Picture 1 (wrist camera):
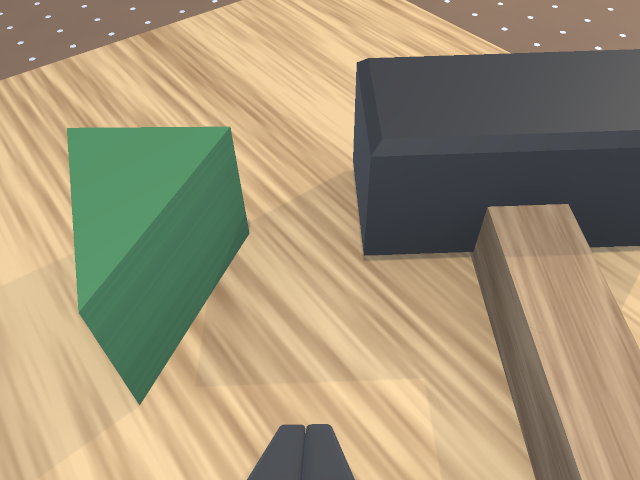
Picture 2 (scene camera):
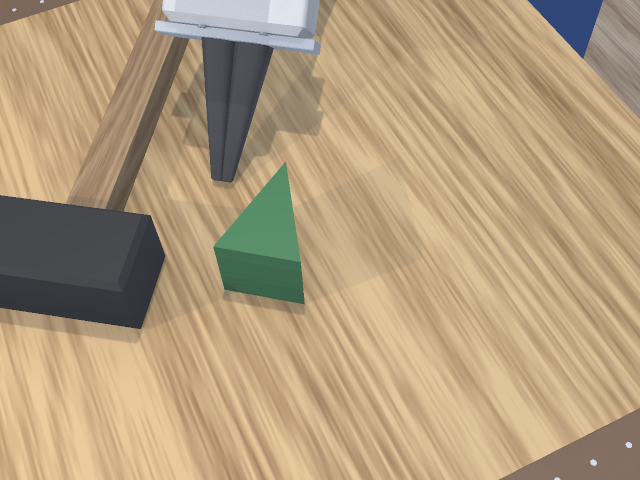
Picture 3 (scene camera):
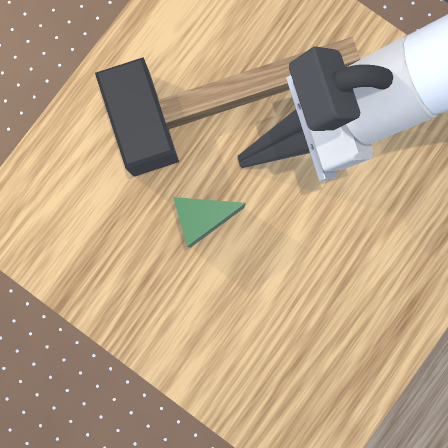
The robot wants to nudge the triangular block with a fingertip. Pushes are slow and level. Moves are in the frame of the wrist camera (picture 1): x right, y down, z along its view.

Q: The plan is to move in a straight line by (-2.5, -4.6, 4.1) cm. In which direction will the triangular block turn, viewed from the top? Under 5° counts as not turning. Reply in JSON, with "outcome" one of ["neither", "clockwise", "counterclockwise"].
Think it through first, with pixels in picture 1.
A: The push goes from (305, 431) to (228, 232).
In picture 1, it goes mostly up.
The center of mass is at (152, 234). Projected to the push's height, it's at (167, 273).
The push's line passes right of the center of mass.
Pushing up, right of the center of mass, turns it counterclockwise.
Answer: {"outcome": "counterclockwise"}
